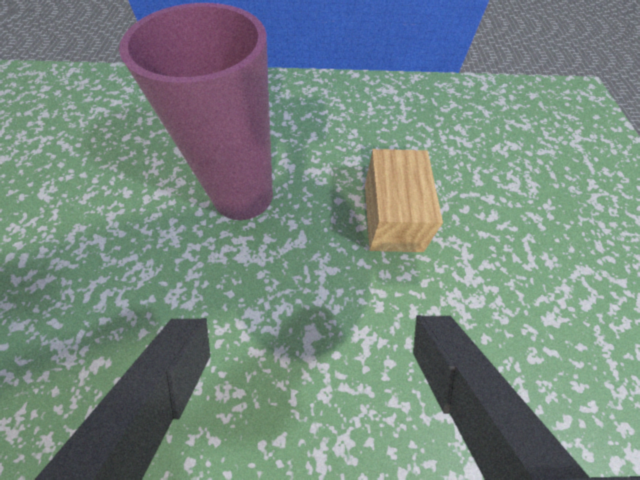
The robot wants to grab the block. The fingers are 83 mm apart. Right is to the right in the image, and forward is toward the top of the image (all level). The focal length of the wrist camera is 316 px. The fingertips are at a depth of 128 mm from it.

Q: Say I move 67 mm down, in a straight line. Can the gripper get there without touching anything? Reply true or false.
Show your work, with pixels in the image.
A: Path of the gripper's tip: [312, 335] to [312, 362]
Height above the table: 57 mm to -9 mm
After 52 mm, a finger hits the table at [388, 369].
Answer: false
